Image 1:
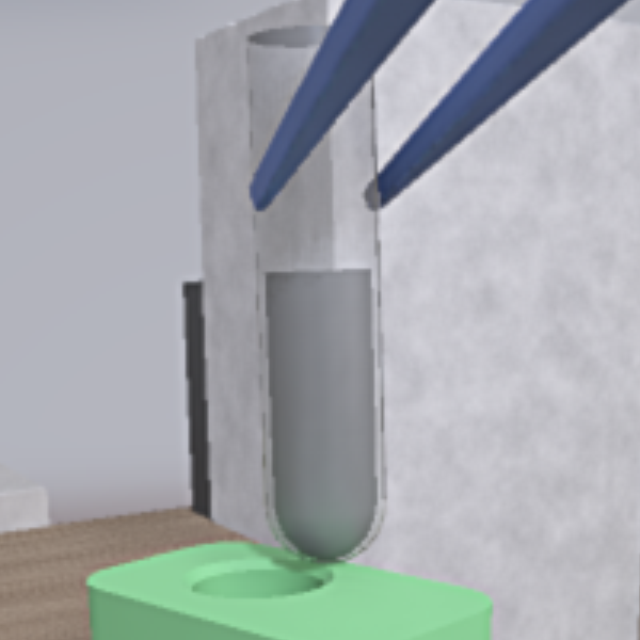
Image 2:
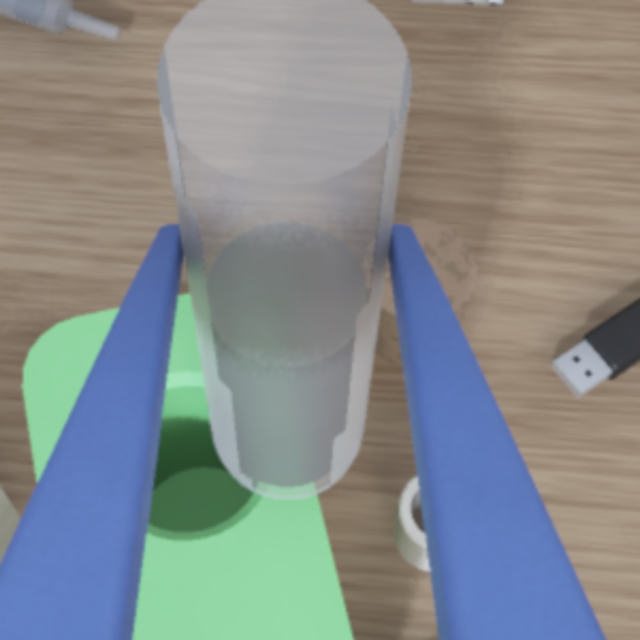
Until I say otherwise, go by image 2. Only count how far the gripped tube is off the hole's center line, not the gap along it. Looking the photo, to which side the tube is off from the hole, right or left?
Right
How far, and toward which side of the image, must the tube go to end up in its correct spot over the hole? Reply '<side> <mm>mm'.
left 18mm
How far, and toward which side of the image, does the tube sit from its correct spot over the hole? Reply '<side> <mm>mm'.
right 18mm
